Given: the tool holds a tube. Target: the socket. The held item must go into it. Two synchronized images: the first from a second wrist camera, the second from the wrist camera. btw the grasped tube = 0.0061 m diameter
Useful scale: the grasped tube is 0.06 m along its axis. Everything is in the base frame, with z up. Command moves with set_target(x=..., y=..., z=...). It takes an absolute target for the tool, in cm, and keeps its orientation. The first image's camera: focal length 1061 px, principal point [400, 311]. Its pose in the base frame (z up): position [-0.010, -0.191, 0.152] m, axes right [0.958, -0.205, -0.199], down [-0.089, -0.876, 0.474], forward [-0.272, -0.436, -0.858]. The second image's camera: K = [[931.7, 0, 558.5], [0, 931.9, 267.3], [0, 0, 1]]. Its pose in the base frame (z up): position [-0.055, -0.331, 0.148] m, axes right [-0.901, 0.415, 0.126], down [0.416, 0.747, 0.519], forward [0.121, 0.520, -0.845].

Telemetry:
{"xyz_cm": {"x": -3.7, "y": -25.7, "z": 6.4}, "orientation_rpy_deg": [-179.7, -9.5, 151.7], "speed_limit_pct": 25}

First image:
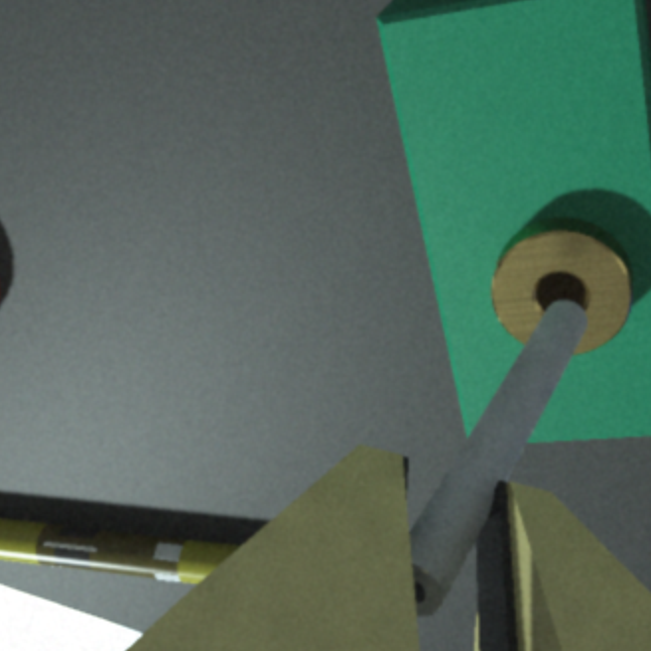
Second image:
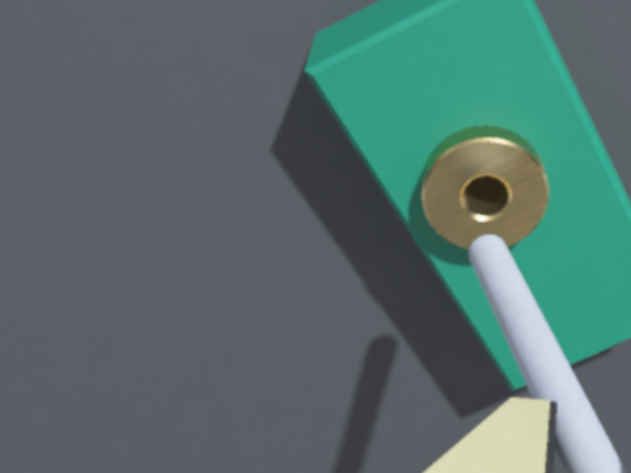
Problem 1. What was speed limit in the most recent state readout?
25%
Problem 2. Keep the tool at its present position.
set_target(x=-3.7, y=-25.7, z=6.4)
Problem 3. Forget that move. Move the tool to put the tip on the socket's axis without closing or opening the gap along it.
set_target(x=-3.9, y=-26.0, z=6.4)
